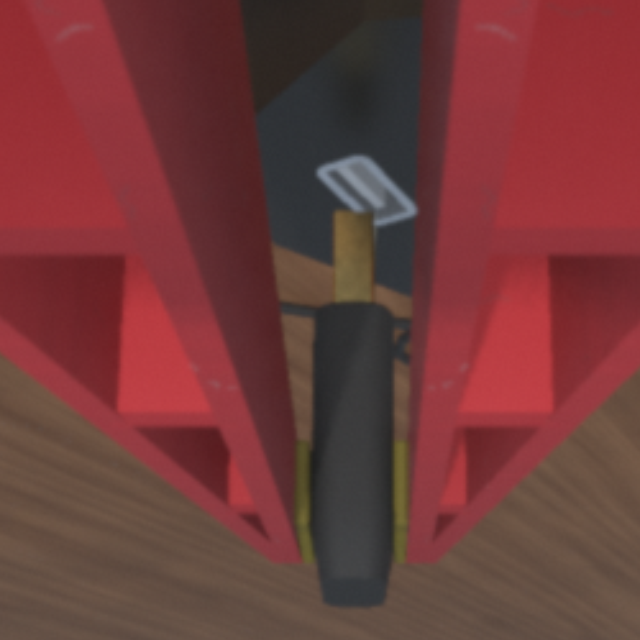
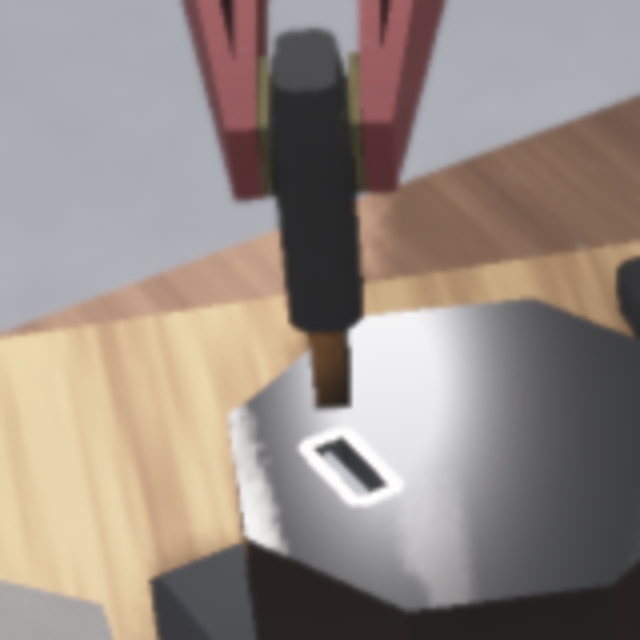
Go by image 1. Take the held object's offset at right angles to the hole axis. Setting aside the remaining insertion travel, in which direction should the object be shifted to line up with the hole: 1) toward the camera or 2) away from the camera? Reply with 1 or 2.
2
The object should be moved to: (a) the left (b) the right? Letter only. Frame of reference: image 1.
b
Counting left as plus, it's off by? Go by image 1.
1.5 mm
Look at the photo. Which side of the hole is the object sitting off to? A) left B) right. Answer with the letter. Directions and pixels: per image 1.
A
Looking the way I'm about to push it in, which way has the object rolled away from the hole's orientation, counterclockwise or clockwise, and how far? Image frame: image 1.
Clockwise, 29°.
